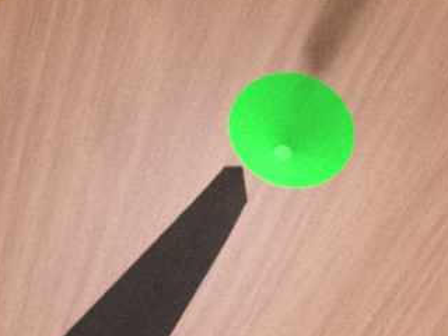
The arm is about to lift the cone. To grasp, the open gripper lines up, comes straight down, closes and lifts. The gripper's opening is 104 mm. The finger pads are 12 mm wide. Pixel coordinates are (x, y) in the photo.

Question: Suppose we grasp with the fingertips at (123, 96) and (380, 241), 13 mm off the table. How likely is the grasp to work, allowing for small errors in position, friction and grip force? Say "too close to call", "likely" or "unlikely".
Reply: unlikely
